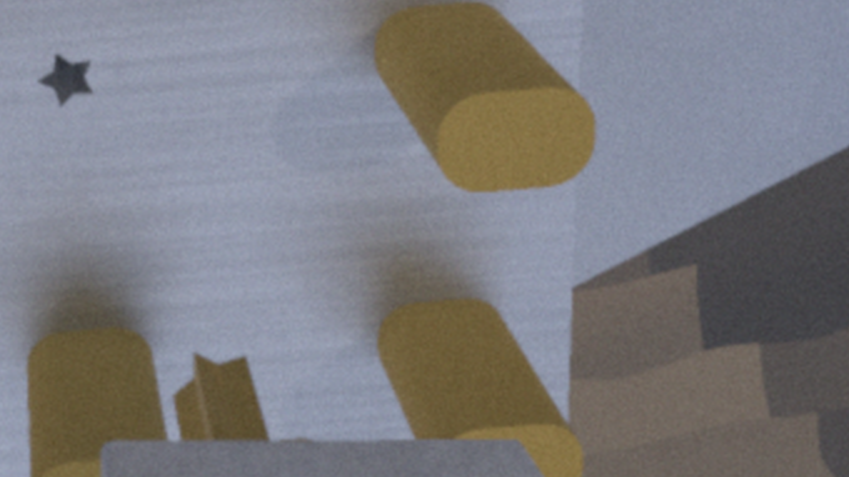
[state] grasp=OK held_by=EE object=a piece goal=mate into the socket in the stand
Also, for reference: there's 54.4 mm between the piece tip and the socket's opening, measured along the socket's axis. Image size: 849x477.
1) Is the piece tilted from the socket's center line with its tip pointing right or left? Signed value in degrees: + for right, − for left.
0
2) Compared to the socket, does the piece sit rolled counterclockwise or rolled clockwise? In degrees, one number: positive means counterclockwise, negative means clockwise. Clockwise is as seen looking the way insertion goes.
9
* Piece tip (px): (215, 384)
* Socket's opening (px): (67, 79)
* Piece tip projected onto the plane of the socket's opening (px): (138, 71)
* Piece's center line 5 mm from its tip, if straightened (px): (227, 431)
